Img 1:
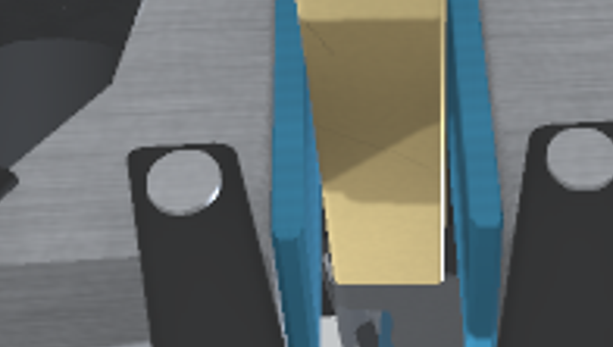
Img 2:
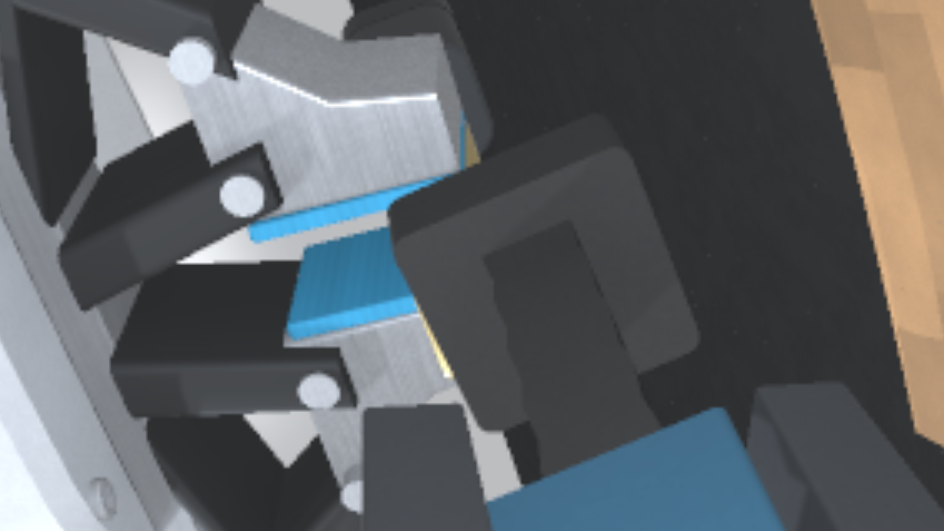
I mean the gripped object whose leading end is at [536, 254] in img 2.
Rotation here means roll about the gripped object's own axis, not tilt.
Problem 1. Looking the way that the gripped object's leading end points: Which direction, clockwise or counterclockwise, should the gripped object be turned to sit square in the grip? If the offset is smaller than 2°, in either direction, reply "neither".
clockwise
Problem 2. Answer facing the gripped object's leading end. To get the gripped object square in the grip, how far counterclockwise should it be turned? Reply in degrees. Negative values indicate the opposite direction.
24
